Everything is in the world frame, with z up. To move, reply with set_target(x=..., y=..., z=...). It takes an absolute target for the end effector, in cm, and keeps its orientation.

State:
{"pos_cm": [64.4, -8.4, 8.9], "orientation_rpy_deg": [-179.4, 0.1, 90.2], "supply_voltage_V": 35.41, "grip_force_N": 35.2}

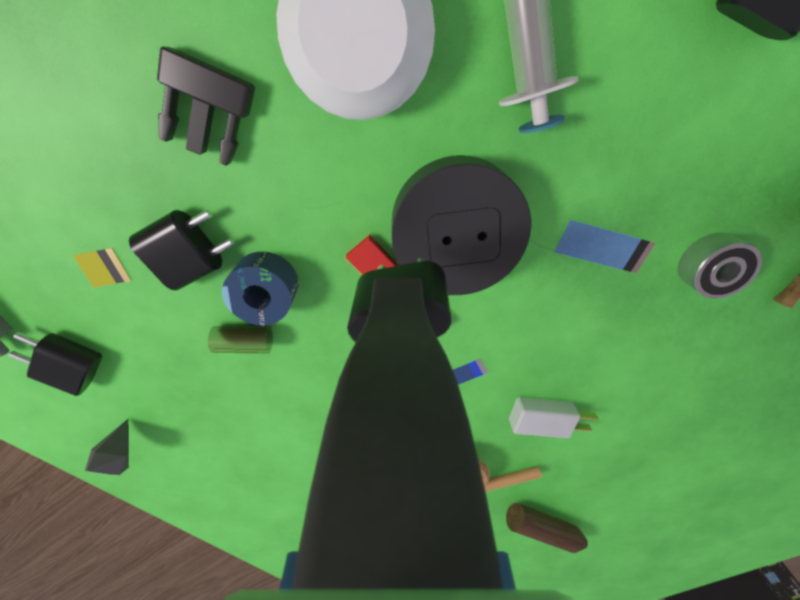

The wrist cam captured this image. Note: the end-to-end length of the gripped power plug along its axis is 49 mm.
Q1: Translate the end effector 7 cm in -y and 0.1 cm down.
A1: set_target(x=64.4, y=-15.4, z=8.8)
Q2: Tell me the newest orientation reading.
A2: [-179.4, 0.1, 90.2]
